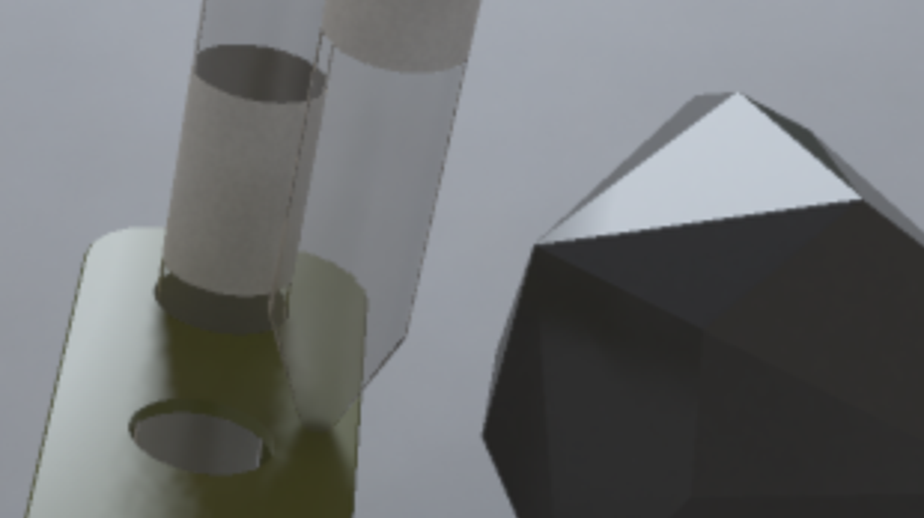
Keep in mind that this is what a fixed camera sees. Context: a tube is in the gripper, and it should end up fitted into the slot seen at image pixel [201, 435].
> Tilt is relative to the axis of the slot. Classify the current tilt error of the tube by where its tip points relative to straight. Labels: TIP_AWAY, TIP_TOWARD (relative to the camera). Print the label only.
TIP_AWAY
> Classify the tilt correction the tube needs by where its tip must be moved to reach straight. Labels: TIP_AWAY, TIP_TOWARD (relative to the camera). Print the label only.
TIP_TOWARD
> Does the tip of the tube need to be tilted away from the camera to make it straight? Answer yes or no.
no
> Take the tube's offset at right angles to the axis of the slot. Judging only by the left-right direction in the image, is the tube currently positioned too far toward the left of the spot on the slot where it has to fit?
No
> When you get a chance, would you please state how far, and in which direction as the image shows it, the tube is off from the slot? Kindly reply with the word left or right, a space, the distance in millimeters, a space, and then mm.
right 13 mm
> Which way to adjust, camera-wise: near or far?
Near.
